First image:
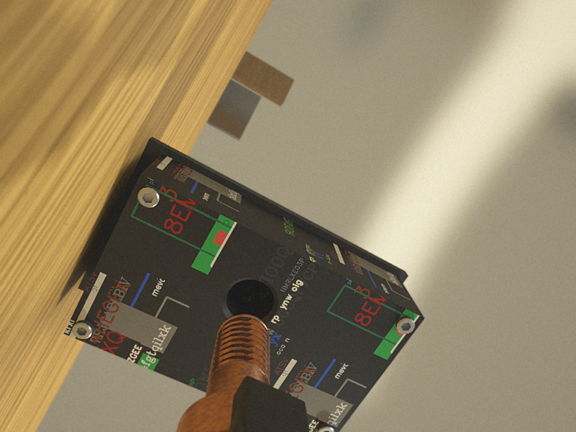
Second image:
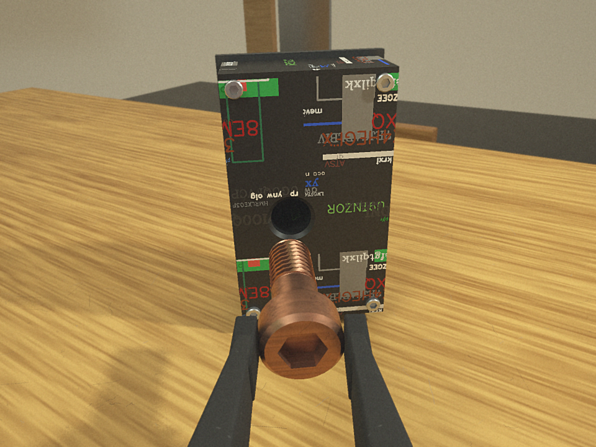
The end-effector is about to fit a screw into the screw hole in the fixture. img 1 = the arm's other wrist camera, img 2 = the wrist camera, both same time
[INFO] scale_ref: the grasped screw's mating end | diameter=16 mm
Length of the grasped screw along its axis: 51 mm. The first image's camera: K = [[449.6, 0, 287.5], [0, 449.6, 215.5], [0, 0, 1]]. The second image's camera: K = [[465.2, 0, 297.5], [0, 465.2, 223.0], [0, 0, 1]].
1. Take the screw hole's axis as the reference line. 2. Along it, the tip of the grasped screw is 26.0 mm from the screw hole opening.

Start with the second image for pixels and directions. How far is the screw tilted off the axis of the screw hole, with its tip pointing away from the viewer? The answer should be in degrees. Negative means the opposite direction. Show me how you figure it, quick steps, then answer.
Tip at [289, 255]
50 mm back along its center line: [302, 348]
If it were straight, that would be at [302, 345]
The difference has a component of 2.7 px away from the viewer
At about 2.74 px/mm, that's 2.7 / 2.74 = 1.0 mm
Its back end leans asin(1.0 / 50) = 1° that way, so its tip points toward the viewer
Final answer: -1
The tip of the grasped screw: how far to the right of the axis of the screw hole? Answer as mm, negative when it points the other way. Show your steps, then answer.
Tip at [289, 255], screw hole at [291, 218]
Gap along the axis ≈ 26.0 mm
Pushed straight in, it lands at [284, 225]
Its miss has a component of 7.7 px to the left
Scale that way ≈ 2.35 px/mm
Offset = 7.7 / 2.35 = 3.3 mm
Final answer: -3.3
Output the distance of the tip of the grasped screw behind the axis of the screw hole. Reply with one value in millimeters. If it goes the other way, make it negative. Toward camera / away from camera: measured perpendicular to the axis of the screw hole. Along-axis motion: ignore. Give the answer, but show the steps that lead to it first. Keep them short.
The second image: tip at [289, 255], screw hole at [291, 218]
The first image: tip at [243, 335], screw hole at [250, 303]
Let g be the gap along the axis, d the offset away from the second image's camera, and s the offset to the right in the second image
s ≈ -3.3 mm
In the second image it looks 13.7 mm out along the axis: 0.44 g + 0.9 d + 0.02 s = 13.7
In the first image it looks 9.7 mm out along the axis: 0.5 g - 0.28 d + 0.82 s = 9.7
Solving: g = 26.2 mm, d = 2.5 mm
Final answer: 2.5
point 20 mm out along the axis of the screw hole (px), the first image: [248, 335]
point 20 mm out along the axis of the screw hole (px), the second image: [295, 241]
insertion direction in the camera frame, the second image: [-0.09, -0.44, 0.89]
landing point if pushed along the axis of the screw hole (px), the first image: [246, 293]
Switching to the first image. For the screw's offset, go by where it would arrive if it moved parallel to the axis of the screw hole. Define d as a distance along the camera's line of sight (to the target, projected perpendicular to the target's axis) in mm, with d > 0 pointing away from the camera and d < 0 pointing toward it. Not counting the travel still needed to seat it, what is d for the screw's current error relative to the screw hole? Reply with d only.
-4.0
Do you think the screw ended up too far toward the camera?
Yes
